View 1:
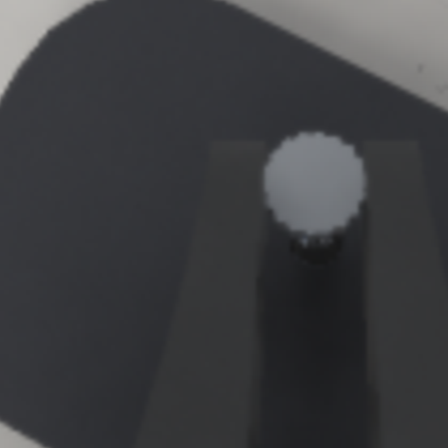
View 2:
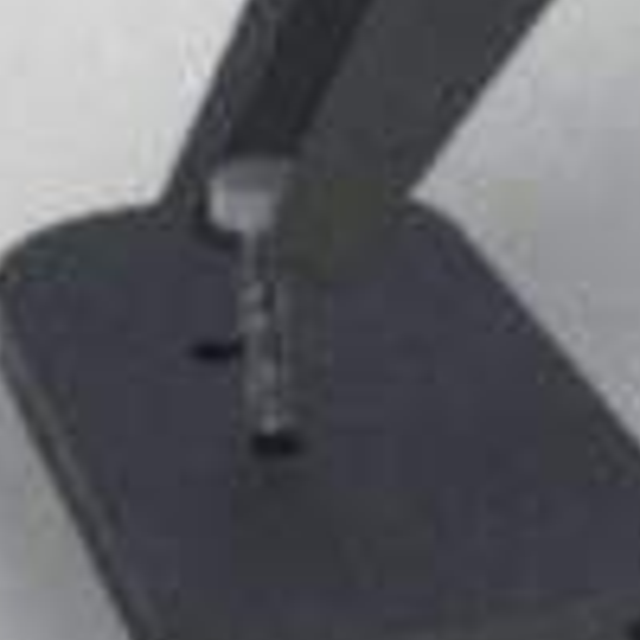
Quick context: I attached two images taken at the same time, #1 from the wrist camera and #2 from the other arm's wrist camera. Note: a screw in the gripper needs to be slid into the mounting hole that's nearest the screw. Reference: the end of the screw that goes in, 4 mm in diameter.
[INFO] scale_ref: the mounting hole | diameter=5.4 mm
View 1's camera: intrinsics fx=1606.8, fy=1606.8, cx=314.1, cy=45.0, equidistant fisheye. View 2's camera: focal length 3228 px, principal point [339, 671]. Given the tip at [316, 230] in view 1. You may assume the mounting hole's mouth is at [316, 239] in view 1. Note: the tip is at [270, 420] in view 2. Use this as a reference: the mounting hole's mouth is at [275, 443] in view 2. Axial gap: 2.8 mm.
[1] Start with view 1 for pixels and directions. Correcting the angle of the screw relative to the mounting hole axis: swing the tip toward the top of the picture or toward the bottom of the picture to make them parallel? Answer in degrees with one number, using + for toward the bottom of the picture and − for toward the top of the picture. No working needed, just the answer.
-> 0
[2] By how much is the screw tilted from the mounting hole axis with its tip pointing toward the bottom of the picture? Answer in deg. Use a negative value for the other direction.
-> 0
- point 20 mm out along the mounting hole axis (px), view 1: [313, 204]
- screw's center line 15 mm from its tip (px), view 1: [315, 204]
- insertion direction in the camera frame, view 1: [0.01, 0.29, 0.96]
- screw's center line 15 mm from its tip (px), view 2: [265, 281]
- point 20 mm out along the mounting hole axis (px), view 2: [268, 258]
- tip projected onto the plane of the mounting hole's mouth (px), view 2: [271, 445]
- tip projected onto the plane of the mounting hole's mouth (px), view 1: [316, 234]
